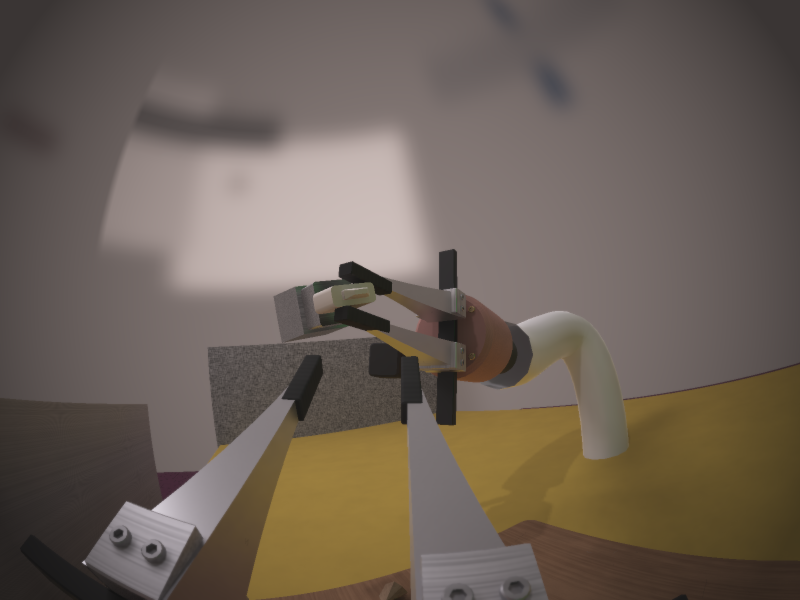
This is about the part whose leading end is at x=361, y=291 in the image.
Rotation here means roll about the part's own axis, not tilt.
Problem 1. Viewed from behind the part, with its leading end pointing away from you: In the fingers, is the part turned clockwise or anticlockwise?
Clockwise
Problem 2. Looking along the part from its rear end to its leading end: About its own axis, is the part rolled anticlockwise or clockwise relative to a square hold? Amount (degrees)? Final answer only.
19 deg clockwise
